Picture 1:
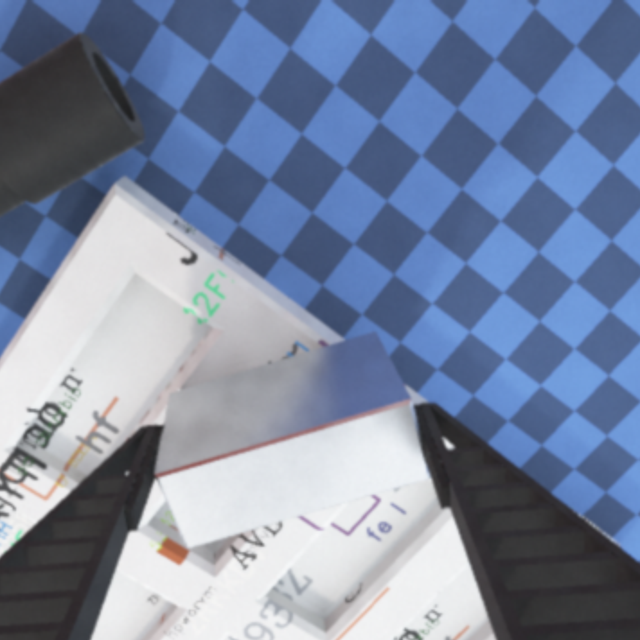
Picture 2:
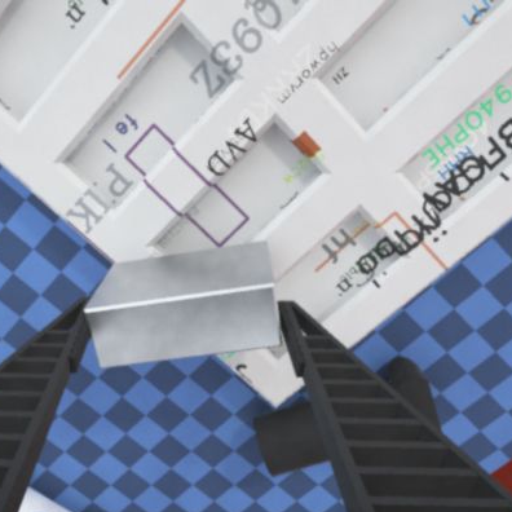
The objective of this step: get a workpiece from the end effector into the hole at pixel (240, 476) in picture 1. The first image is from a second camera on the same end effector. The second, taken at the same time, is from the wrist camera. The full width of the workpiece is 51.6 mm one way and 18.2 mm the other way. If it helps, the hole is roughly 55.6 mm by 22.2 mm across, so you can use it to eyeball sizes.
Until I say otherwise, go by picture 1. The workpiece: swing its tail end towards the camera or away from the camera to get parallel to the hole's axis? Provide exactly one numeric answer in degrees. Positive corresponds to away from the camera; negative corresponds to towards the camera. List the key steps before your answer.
If it were straight, the workpiece would be seen about 22° from end-on
It's seen about 23° from end-on
Its tail end leans 23 - 22 = 1° away from the camera, so its leading end points towards the camera
Final answer: -1
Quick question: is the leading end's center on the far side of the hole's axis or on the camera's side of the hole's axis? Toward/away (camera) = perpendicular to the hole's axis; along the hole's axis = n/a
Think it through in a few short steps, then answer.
Picture 1: leading end at (282, 394), hole at (240, 476)
Picture 2: leading end at (193, 277), hole at (235, 212)
Let g be the gap along the axis, d the offset away from picture 1's camera, and s the offset to the right in picture 1
s ≈ 10.2 mm
In picture 1 it looks -20.5 mm out along the axis: 0.47 g + 0.88 d - 0.05 s = -20.5
In picture 2 it looks 19.2 mm out along the axis: 0.24 g - 0.93 d - 0.29 s = 19.2
Solving: g = 1.4 mm, d = -23.5 mm
Final answer: Camera's side
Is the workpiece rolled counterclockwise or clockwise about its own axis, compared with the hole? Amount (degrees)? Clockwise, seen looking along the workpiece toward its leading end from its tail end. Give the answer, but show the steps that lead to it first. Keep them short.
Across its leading end, its midline runs from (184, 424) to (381, 365)
Matched to the hole, that would run from (222, 468) to (347, 315)
So it's rolled about 36° clockwise
Final answer: 36° clockwise
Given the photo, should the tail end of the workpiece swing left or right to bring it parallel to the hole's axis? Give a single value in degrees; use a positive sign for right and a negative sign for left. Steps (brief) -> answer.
Leading end at (282, 394)
30 mm back along its center line: (290, 450)
If it were straight, that would be at (285, 448)
The difference has a component of 5.6 px right
At about 4.76 px/mm, that's 5.6 / 4.76 = 1.2 mm
Its tail end leans asin(1.2 / 30) = 2° that way, so its leading end points left
Final answer: -2
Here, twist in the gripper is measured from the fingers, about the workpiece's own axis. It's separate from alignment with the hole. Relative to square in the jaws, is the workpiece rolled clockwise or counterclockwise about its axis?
Counterclockwise
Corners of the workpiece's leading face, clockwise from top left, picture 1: (172, 394), (373, 333), (389, 395), (196, 452)
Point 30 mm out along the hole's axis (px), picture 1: (237, 539)
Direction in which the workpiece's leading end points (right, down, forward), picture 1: [-0.07, -0.43, 0.90]
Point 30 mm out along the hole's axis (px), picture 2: (238, 238)
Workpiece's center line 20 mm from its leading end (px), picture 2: (189, 298)
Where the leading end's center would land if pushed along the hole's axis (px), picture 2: (194, 275)
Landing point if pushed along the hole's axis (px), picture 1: (282, 392)
